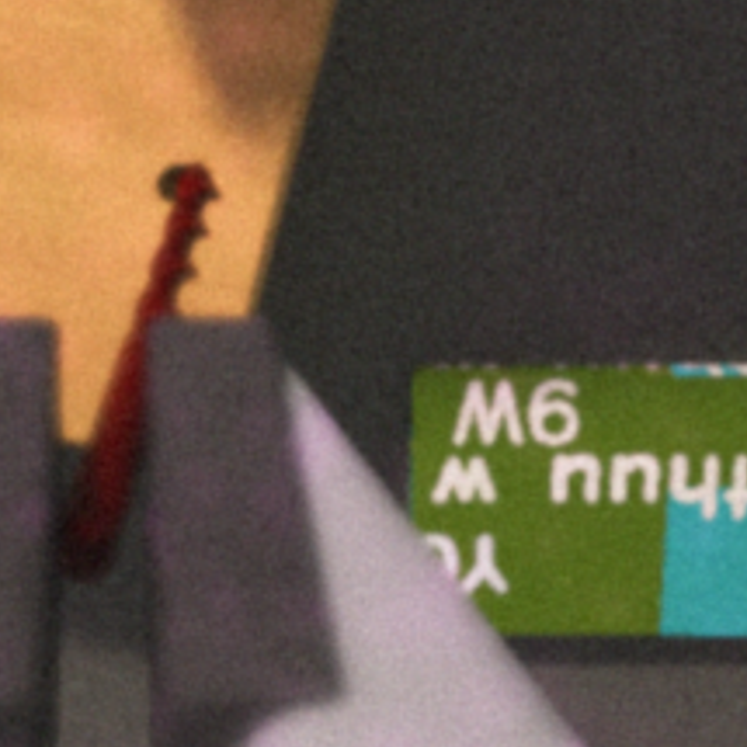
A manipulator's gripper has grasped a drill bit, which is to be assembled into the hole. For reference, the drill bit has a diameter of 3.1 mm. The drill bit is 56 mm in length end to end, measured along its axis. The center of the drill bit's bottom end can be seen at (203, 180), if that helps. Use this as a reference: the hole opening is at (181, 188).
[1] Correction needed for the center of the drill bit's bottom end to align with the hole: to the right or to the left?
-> Left
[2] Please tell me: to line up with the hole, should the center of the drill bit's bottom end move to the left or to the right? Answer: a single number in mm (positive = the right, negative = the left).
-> -1.5
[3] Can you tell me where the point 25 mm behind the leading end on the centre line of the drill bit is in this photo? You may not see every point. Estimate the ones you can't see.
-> (160, 312)
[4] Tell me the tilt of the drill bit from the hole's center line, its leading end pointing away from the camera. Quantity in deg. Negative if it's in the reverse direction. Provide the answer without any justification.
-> -1
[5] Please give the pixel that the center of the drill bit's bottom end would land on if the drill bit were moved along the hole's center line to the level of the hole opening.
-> (204, 131)
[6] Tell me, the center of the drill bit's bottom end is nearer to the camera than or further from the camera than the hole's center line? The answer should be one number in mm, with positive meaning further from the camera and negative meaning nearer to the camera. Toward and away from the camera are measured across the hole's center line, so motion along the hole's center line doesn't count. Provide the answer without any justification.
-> -4.5
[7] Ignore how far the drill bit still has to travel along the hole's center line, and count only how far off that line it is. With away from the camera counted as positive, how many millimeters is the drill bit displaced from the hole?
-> -4.5 mm
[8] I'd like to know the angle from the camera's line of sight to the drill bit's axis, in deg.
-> 19
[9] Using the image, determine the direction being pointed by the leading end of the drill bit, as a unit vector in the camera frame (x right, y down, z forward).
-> [0.14, -0.33, 0.93]
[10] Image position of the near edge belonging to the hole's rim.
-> (182, 166)
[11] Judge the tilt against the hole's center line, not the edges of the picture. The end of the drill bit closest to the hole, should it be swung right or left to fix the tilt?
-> It should be swung left.
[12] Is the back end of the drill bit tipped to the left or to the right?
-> left
